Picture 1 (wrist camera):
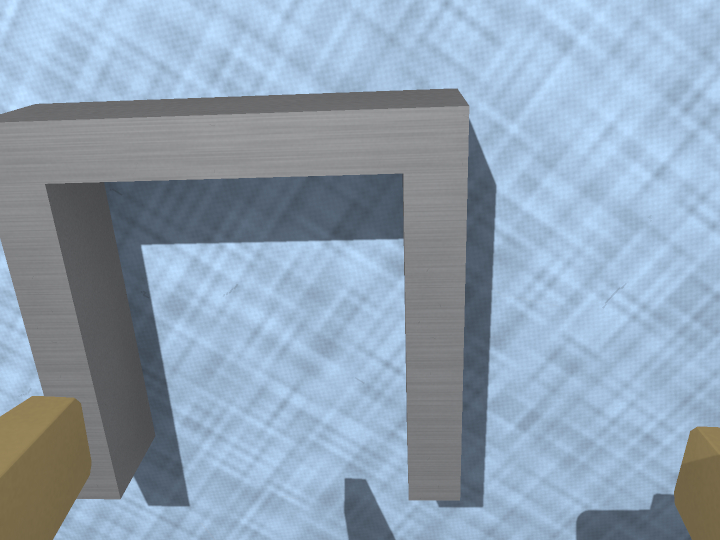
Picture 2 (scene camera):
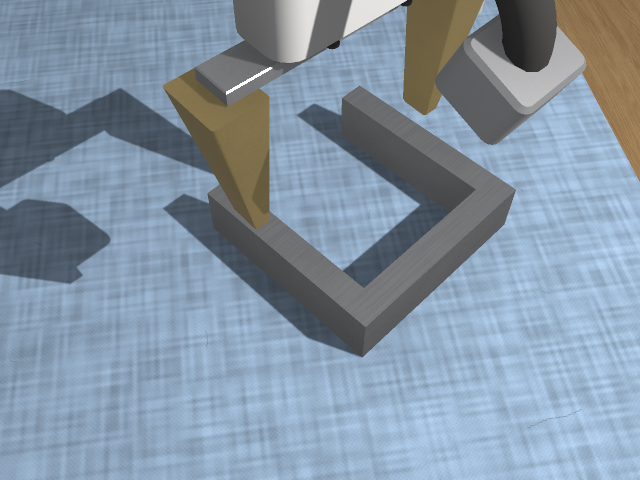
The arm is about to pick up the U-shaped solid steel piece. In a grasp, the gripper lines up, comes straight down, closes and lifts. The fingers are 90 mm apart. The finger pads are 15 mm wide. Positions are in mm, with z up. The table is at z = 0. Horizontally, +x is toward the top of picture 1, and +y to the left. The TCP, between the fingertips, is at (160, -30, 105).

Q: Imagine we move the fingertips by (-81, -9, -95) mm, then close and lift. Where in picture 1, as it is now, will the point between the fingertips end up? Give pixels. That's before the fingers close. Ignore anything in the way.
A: (410, 462)

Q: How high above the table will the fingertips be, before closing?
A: 9 mm

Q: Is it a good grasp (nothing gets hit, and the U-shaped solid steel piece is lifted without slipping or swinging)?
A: No.

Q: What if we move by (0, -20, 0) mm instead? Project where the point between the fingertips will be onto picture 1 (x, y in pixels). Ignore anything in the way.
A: (514, 452)

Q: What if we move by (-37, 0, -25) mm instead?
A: (379, 514)

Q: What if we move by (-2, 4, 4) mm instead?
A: (352, 471)

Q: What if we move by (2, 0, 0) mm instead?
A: (378, 437)

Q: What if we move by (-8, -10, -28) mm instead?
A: (431, 389)

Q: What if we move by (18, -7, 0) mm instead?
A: (428, 343)
